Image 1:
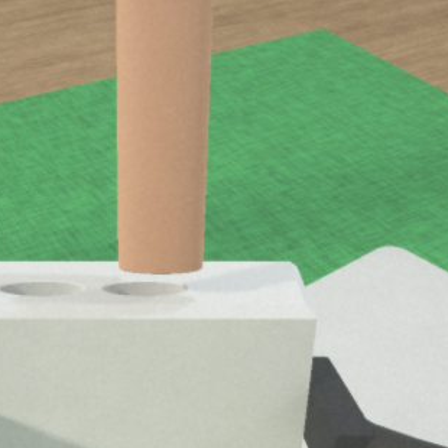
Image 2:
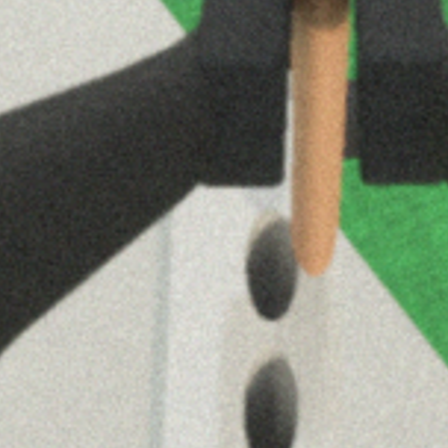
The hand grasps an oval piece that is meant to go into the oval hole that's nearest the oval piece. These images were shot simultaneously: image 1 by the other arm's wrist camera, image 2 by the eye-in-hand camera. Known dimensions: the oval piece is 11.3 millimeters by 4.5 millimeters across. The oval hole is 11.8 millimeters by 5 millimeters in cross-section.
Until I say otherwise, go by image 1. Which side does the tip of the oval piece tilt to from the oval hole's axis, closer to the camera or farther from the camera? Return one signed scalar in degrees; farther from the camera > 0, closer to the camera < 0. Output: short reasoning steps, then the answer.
Tip at (160, 269)
30 mm back along its center line: (164, 27)
If it were straight, that would be at (165, 29)
The difference has a component of 2.1 px farther from the camera
At about 1.48 px/mm, that's 2.1 / 1.48 = 1.4 mm
Its rear end leans asin(1.4 / 30) = 3° that way, so its tip points closer to the camera
Final answer: -3
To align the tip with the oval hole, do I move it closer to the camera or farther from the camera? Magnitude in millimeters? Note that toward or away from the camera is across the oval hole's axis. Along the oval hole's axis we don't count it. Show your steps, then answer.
Image 1: tip at (160, 269), oval hole at (145, 287)
Image 2: tip at (314, 223), oval hole at (271, 263)
Let g be the gap along the axis, d the offset away from image 1's camera, and s the offset to the right in image 1
s ≈ 2.1 mm
In image 1 it looks 2.5 mm out along the axis: 0.91 g + 0.41 d = 2.5
In image 2 it looks 3.6 mm across the axis (right is positive): -1.0 d - 0.06 s = 3.6
Solving: g = 4.4 mm, d = -3.7 mm
Final answer: Farther, 3.7 mm
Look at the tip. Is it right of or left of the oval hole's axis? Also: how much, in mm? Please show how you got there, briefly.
Tip at (160, 269), oval hole at (145, 287)
Gap along the axis ≈ 4.4 mm
Pushed straight in, it lands at (159, 299)
Its miss has a component of 14.9 px right
Scale that way ≈ 7.25 px/mm
Offset = 14.9 / 7.25 = 2.1 mm
Final answer: Right, 2.1 mm
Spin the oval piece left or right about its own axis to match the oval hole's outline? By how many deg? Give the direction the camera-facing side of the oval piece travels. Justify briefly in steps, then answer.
Across its tip, its midline runs from (119, 269) to (201, 269)
Matched to the oval hole, that would run from (119, 269) to (201, 269)
So it's rolled about 0°
Final answer: 0 degrees
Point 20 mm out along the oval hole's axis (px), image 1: (146, 144)
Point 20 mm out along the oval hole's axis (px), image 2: (282, 157)
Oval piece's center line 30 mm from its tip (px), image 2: (320, 48)
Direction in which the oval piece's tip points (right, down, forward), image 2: [-0.04, 0.59, 0.81]
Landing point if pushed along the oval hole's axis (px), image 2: (311, 245)
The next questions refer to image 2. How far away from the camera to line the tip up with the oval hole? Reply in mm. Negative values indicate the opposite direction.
-2.3
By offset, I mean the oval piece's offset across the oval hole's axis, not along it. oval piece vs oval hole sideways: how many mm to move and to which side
3.5 mm, left
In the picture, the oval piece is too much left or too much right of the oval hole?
Too much right
